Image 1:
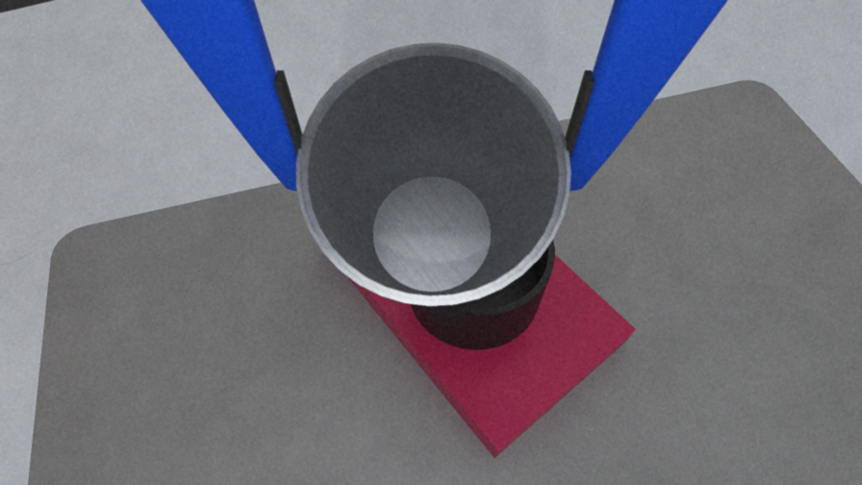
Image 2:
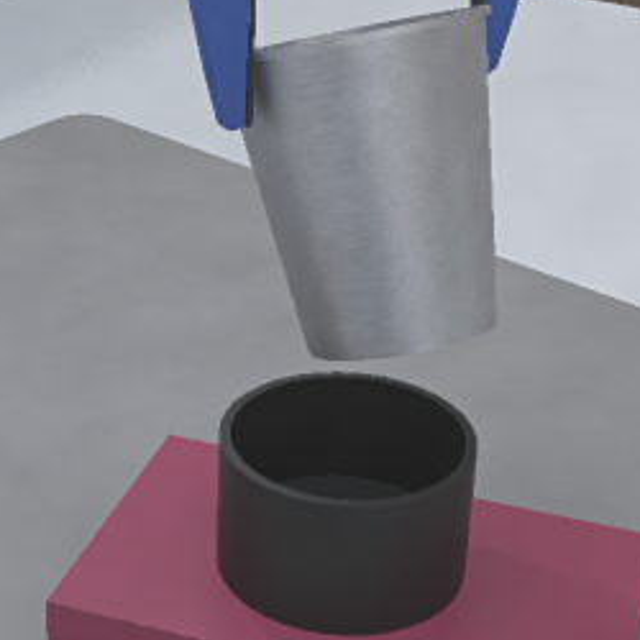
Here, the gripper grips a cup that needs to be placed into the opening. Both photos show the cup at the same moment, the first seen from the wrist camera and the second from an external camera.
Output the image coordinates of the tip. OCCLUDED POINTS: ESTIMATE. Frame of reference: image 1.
(431, 233)
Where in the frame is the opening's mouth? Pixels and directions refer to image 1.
(479, 246)
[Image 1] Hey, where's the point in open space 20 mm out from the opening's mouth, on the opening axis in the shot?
(483, 219)
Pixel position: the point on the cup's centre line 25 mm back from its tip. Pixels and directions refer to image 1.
(432, 218)
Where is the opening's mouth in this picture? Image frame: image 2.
(347, 435)
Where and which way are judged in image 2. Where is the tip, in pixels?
(402, 336)
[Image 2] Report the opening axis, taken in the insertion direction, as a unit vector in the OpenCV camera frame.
[0.01, 0.88, 0.48]
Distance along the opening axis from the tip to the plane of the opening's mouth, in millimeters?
20 mm
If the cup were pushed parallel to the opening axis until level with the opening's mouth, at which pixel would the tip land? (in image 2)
(397, 403)
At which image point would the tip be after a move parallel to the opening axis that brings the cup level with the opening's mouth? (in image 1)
(432, 259)
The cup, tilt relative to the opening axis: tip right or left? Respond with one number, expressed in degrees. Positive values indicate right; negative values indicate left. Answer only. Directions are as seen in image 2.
+13
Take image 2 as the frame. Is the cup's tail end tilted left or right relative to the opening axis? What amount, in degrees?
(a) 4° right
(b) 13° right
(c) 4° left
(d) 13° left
d
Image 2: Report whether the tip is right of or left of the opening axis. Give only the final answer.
Right
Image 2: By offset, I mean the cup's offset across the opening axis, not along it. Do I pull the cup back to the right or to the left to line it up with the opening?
left
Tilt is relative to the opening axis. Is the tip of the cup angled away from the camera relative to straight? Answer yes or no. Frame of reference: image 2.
no
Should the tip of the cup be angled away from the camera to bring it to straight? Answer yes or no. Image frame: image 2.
yes
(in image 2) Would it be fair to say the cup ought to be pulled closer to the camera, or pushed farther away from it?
pulled
